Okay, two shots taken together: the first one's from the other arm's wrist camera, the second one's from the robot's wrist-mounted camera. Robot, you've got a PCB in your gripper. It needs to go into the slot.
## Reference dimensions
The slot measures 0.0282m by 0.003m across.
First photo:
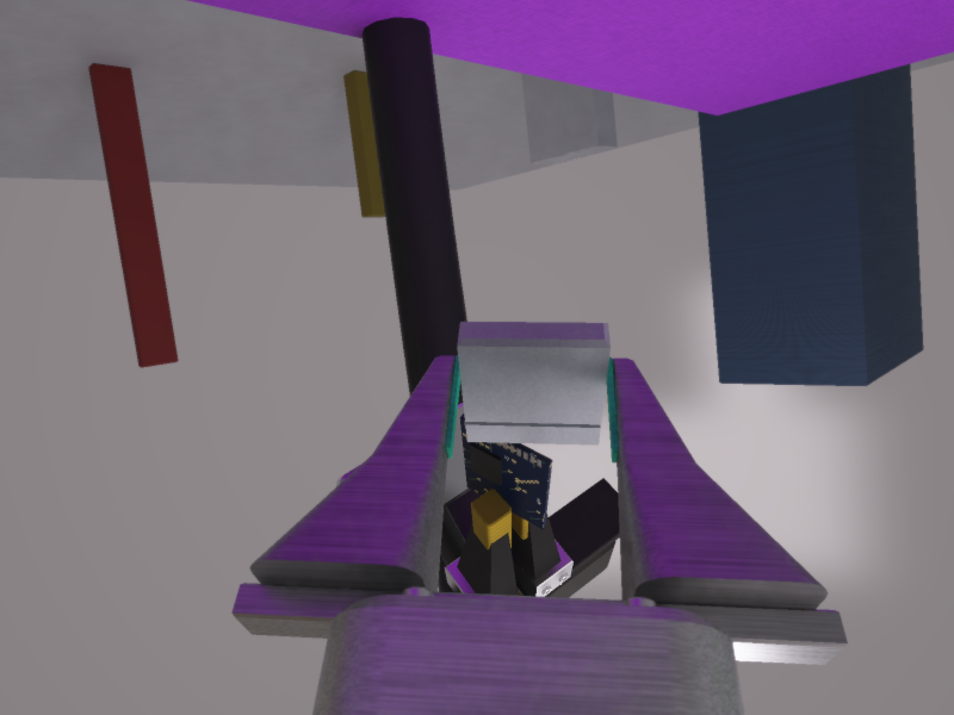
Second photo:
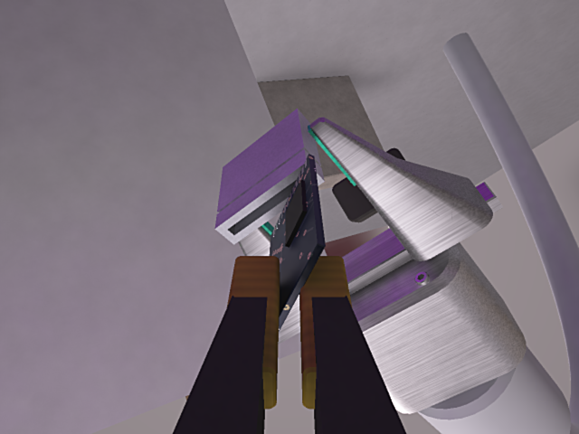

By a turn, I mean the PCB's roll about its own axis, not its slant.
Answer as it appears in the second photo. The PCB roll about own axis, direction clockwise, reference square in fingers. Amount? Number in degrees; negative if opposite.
22
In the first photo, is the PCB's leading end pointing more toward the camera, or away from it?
toward
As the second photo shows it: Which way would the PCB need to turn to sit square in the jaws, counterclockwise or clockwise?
counterclockwise
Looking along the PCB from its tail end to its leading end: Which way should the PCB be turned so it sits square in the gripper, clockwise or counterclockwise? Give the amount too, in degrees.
22 degrees counterclockwise
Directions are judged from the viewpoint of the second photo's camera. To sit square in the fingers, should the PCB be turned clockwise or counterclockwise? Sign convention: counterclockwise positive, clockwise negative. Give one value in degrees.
22
